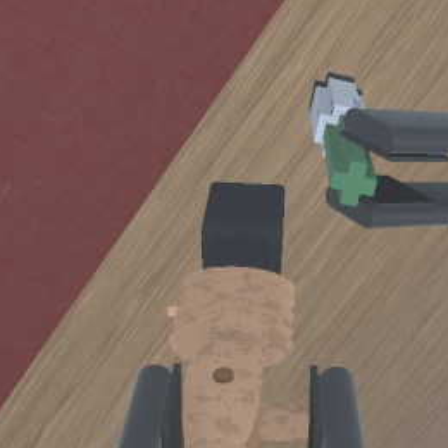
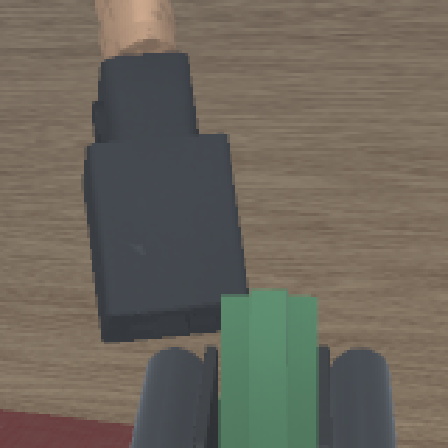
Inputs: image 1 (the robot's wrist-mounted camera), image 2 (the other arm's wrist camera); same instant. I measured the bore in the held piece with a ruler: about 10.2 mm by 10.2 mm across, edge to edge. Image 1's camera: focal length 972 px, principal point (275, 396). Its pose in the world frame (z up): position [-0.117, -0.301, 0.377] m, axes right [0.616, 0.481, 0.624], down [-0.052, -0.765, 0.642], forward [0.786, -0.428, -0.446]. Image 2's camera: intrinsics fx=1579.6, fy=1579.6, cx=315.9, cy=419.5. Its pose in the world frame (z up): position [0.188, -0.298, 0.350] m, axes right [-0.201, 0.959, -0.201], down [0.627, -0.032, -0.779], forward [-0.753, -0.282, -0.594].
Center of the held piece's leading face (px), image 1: (247, 216)
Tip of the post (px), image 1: (353, 184)
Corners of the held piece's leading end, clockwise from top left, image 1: (210, 180), (285, 184), (282, 251), (210, 247)
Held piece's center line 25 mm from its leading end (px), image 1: (239, 273)
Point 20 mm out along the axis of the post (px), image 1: (360, 213)
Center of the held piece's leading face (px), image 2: (174, 324)
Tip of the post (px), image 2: (270, 299)
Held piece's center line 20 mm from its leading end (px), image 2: (152, 156)
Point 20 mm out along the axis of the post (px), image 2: (271, 108)
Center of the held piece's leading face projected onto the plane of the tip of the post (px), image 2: (173, 335)
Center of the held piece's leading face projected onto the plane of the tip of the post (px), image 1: (247, 214)
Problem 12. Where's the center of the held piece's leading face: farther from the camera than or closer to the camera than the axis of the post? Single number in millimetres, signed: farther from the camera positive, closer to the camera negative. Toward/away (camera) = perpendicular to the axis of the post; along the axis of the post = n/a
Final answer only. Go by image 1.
+5.4
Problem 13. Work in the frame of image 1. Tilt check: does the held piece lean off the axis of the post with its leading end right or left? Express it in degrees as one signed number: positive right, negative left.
+2
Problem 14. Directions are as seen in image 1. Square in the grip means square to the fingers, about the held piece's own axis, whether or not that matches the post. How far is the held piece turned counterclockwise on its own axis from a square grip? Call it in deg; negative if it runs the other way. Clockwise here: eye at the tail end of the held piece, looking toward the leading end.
-1
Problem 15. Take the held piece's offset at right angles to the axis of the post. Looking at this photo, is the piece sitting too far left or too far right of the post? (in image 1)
It's sitting too far left.
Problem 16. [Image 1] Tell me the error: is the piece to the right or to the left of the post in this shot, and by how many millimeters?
To the left, 23.4 millimeters
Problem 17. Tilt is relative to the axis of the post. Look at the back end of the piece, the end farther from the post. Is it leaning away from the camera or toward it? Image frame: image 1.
Away
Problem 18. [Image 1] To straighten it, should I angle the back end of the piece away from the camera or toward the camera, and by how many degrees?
Toward the camera, 8 degrees
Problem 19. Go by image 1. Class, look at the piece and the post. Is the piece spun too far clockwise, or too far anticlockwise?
anticlockwise
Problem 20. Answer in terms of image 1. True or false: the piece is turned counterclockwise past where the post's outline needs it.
True
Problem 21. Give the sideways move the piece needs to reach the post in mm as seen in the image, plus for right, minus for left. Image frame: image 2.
+10.3 mm
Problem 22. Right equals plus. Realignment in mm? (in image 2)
10.3 mm
